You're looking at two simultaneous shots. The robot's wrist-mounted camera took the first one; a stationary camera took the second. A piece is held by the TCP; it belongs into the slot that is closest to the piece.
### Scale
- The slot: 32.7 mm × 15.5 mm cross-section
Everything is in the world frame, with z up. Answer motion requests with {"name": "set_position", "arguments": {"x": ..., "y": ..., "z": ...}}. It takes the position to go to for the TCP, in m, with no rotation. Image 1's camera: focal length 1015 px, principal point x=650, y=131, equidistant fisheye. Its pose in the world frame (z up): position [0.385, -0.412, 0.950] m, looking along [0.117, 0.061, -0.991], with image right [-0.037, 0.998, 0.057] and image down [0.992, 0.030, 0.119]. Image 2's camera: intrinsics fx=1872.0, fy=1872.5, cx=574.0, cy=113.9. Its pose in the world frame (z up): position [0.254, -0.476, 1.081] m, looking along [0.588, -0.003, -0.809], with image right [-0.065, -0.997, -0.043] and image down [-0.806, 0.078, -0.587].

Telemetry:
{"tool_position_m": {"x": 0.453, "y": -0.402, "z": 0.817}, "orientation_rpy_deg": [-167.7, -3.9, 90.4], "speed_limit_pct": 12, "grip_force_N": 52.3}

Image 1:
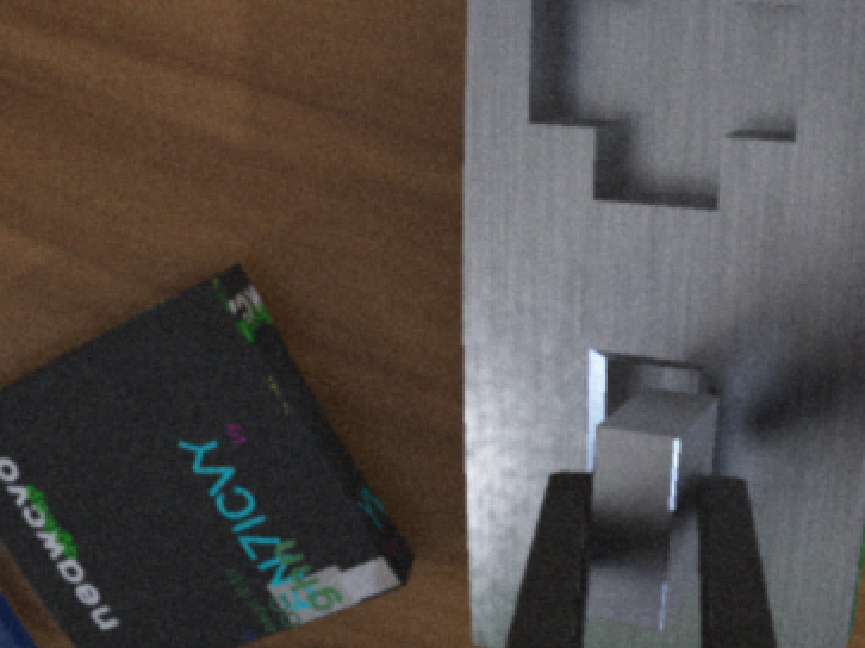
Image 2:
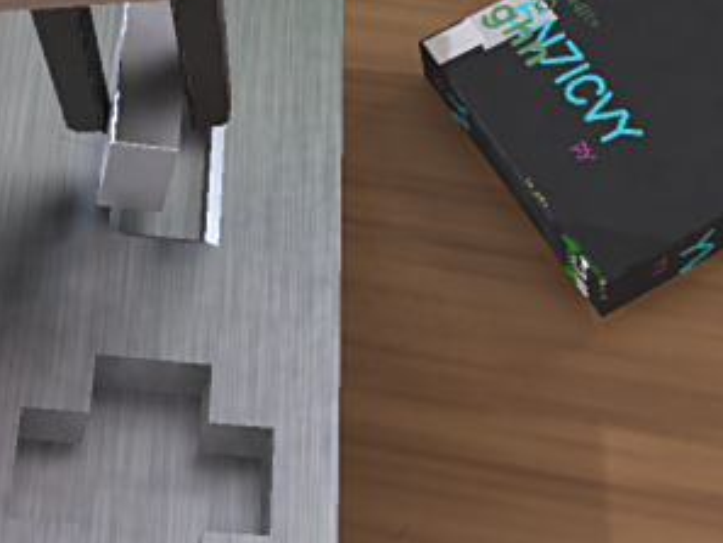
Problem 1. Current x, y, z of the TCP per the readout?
{"x": 0.453, "y": -0.402, "z": 0.817}
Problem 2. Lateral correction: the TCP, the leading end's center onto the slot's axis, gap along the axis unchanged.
{"name": "set_position", "arguments": {"x": 0.454, "y": -0.408, "z": 0.815}}
